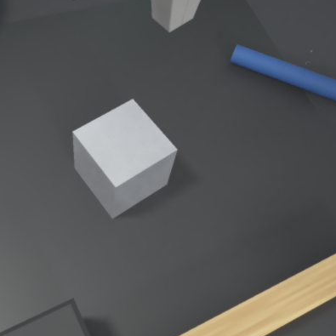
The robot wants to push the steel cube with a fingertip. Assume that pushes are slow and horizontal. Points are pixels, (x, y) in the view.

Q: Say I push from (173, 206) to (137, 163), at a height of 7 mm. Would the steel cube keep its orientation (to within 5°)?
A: No
